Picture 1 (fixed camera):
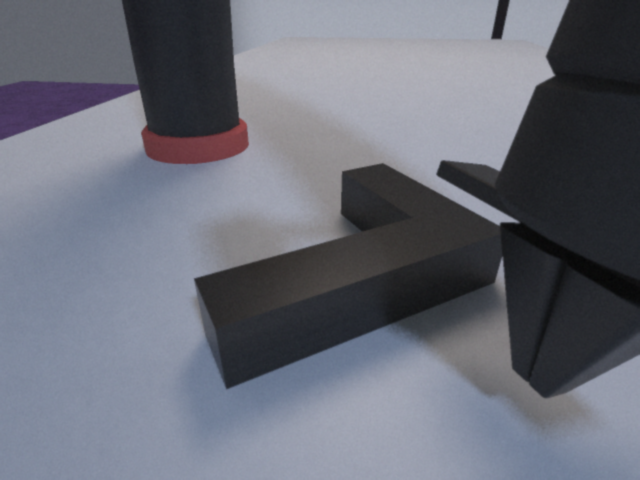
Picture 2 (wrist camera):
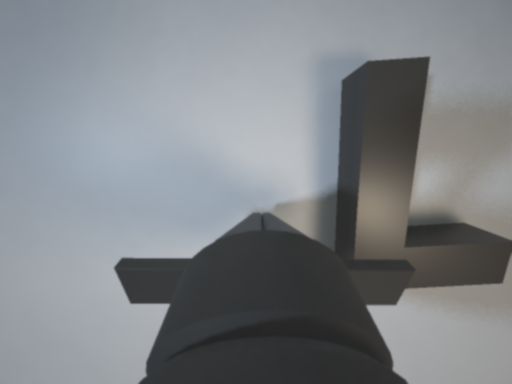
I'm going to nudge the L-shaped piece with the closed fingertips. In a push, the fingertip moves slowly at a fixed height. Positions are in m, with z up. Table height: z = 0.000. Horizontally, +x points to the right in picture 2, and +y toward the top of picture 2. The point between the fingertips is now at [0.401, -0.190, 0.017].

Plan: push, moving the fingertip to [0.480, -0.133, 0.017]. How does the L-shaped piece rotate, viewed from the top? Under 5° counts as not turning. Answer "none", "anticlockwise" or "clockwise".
clockwise

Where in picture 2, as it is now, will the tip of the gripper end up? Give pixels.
[402, 124]

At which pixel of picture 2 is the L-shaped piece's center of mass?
[392, 210]

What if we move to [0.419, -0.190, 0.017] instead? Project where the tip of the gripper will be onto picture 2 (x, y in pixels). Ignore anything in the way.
[289, 219]

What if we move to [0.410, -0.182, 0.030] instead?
[278, 213]
